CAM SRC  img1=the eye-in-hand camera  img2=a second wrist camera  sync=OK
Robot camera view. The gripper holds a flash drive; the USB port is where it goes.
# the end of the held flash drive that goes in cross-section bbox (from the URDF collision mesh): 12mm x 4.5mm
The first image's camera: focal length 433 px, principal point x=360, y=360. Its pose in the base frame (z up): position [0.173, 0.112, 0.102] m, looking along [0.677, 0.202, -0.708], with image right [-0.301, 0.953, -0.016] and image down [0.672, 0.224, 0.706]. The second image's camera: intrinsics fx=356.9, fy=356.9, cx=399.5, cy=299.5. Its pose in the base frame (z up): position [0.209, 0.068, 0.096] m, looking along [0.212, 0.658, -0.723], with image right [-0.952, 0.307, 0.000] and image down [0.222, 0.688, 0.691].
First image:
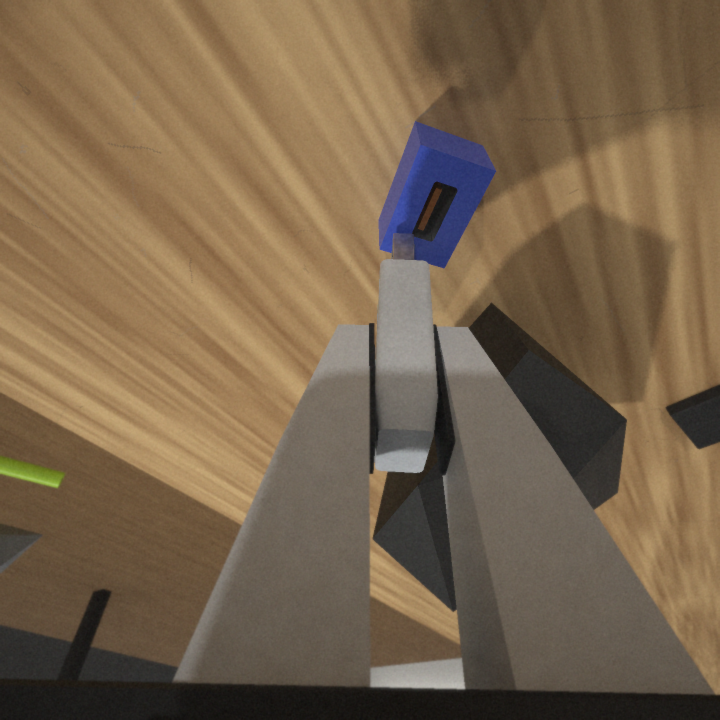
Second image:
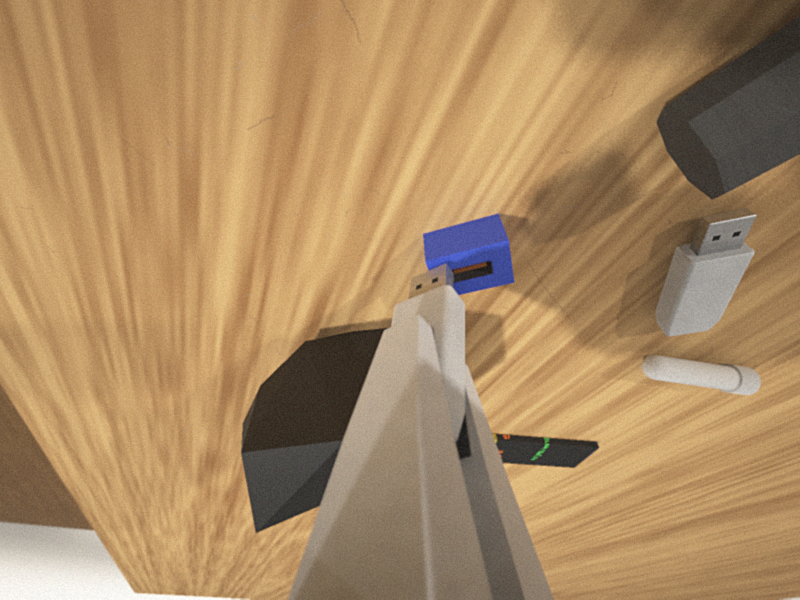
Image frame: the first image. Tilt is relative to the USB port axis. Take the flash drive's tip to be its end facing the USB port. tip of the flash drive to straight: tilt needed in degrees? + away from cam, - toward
+7°
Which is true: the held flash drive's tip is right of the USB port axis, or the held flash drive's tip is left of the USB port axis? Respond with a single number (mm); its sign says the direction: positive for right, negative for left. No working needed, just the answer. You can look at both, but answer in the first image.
-8.3
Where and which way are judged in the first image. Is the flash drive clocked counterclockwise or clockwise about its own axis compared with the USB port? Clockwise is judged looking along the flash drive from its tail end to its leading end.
counterclockwise
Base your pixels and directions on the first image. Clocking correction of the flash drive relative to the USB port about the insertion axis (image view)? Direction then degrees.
CW 17 deg
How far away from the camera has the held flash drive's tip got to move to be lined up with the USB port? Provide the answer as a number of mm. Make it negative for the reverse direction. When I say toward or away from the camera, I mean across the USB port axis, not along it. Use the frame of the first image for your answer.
-8.0
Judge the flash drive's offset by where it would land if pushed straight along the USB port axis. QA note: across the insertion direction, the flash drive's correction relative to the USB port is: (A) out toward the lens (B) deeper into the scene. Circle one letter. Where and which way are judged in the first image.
A
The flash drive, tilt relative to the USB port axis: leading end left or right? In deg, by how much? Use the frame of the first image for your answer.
right, 4°
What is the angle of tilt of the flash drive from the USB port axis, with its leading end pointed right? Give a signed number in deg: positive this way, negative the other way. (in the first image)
4
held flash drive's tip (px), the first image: x=401, y=255
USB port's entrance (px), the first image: x=433, y=213
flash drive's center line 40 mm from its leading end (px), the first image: x=402, y=405
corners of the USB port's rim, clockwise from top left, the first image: x=434, y=180, x=458, y=188, x=432, y=242, x=410, y=235
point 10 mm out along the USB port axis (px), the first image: x=439, y=236
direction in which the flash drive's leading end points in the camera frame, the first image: [0.05, -0.79, 0.61]
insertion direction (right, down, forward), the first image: [0.02, -0.71, 0.71]
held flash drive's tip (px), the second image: x=432, y=275
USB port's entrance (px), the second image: x=471, y=272
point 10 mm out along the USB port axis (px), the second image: x=476, y=295
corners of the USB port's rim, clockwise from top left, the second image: x=447, y=270, x=491, y=260, x=494, y=273, x=451, y=283
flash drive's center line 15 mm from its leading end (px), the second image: x=428, y=312
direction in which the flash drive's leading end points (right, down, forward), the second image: [0.13, -0.71, 0.69]
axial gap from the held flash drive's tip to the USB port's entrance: 0.9 mm
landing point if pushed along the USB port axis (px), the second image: x=432, y=273
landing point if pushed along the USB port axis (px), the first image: x=401, y=252
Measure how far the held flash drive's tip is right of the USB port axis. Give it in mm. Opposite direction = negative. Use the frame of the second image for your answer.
-11.3
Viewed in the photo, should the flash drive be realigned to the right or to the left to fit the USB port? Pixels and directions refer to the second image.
Right
